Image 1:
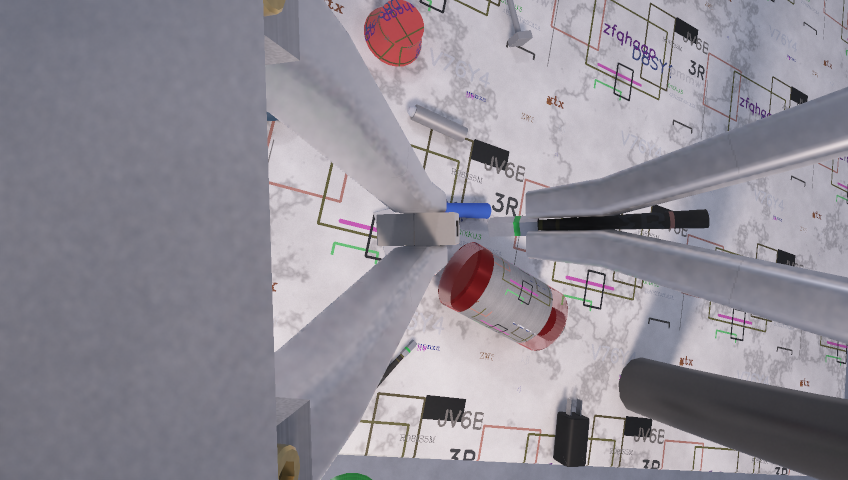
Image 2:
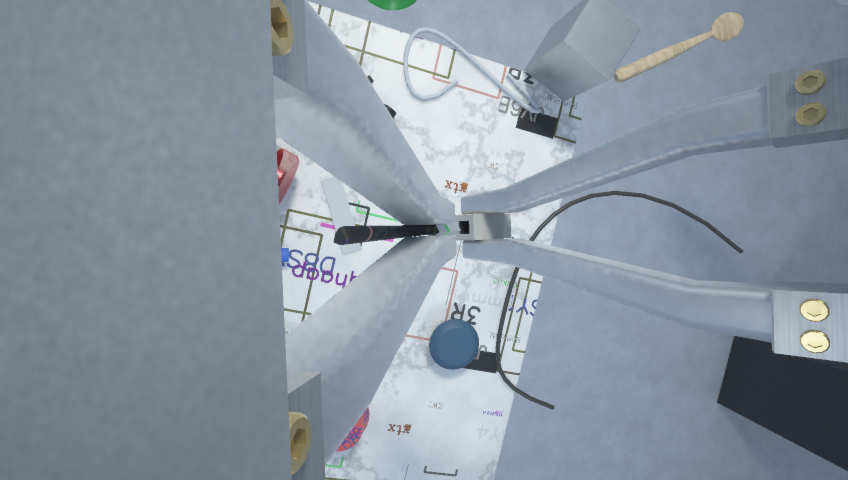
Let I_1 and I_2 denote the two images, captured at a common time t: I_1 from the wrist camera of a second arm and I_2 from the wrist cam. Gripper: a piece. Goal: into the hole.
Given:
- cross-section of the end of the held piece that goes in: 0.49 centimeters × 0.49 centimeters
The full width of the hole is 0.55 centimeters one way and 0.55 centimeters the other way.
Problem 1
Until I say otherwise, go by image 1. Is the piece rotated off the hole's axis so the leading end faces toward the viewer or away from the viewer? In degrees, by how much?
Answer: 10 deg away
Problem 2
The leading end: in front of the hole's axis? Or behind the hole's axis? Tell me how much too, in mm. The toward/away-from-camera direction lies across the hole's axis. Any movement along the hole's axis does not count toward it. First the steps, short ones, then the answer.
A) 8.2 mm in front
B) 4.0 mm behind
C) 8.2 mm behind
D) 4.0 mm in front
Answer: Image 1: leading end at (489, 227), hole at (457, 228)
Image 2: leading end at (453, 228), hole at (464, 227)
Let g be the gap along the axis, d the offset away from image 1's camera, and s the offset downward in image 1
s ≈ -0.2 mm
In image 1 it looks 10.8 mm out along the axis: 0.99 g + 0.14 d = 10.8
In image 2 it looks 4.1 mm out along the axis: 0.63 g + 0.78 d + 0.01 s = 4.1
Solving: g = 11.5 mm, d = -4.0 mm
So: D
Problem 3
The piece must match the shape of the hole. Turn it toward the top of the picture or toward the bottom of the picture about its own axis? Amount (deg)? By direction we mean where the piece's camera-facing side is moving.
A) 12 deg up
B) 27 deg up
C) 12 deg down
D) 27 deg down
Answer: B
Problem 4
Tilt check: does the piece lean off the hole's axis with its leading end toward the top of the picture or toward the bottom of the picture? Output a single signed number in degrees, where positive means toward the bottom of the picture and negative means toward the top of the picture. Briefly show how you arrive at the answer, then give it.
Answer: Leading end at (489, 227)
50 mm back along its center line: (658, 220)
If it were straight, that would be at (652, 223)
The difference has a component of 2.7 px toward the top of the picture
At about 3.33 px/mm, that's 2.7 / 3.33 = 0.8 mm
Its rear end leans asin(0.8 / 50) = 1° that way, so its leading end points toward the bottom of the picture
So: +1
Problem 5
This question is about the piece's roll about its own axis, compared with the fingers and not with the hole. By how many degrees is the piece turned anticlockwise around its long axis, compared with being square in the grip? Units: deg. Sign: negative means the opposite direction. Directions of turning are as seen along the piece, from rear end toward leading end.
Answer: +27
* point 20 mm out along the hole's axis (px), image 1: (515, 227)
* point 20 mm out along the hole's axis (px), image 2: (432, 228)
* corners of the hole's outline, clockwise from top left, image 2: (458, 221), (469, 220), (469, 233), (459, 234)
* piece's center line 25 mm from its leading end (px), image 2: (417, 230)
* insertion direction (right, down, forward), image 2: [0.70, -0.04, 0.71]
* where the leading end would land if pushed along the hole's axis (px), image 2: (471, 227)
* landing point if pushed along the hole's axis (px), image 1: (455, 227)
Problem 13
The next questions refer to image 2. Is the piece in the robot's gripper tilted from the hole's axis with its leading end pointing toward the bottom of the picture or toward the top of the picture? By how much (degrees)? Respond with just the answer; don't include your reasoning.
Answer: 1 deg up
